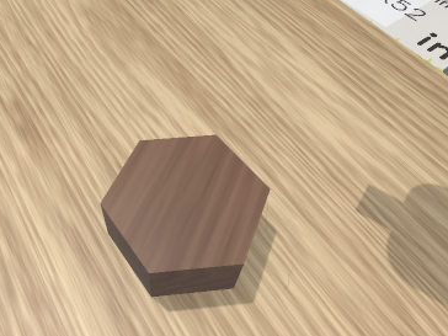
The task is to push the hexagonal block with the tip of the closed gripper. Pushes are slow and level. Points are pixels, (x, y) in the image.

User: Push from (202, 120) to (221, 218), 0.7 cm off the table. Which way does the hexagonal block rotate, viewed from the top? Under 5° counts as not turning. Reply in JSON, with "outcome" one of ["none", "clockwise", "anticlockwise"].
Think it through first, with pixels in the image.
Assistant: In the image, it goes mostly down.
The center of mass is at (185, 212). Projected to the push's height, it's at (184, 219).
The push's line passes right of the center of mass.
Pushing down, right of the center of mass, turns it clockwise.
Answer: {"outcome": "clockwise"}
